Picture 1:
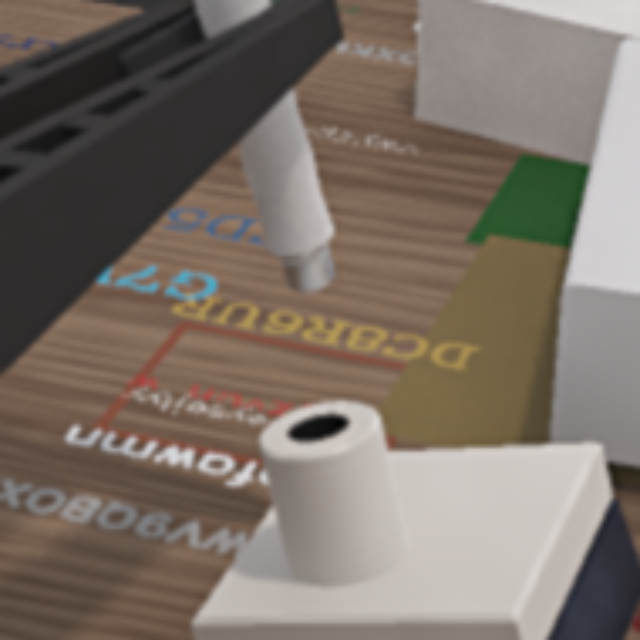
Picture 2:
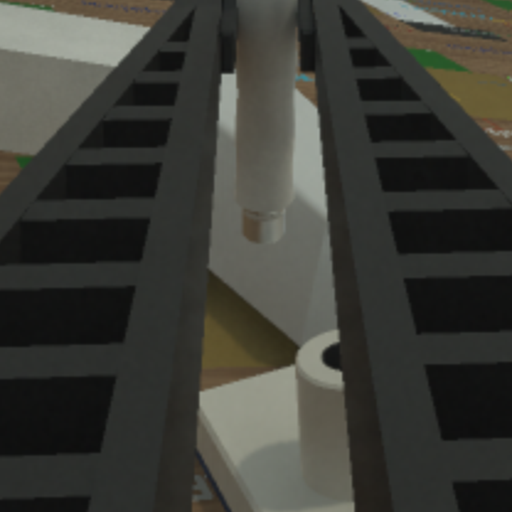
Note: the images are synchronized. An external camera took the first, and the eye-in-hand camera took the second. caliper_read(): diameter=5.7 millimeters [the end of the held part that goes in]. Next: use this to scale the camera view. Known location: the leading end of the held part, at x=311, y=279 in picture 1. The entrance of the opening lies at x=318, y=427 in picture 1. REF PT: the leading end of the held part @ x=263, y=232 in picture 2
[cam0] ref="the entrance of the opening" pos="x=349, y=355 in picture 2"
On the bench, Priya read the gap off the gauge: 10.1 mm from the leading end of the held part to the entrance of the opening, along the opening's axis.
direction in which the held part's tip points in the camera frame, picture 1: [0.27, 0.89, 0.38]
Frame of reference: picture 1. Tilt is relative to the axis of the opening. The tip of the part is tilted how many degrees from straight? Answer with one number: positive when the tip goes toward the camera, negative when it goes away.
-8°
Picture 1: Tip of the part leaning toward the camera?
No
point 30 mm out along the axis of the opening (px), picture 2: x=339, y=125
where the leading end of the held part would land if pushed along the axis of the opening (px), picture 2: x=267, y=302
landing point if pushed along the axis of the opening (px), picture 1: x=330, y=361
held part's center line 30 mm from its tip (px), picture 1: x=243, y=41
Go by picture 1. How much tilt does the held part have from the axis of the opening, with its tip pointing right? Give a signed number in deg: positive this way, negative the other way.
2
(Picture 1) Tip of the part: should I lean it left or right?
Left.
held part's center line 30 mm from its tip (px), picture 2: x=267, y=22
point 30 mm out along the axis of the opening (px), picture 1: x=254, y=166
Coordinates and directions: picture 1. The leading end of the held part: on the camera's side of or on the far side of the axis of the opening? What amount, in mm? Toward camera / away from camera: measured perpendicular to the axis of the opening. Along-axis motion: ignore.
far side, 17.1 mm
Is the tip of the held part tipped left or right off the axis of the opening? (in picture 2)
left
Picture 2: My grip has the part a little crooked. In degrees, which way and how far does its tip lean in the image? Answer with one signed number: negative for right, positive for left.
4°
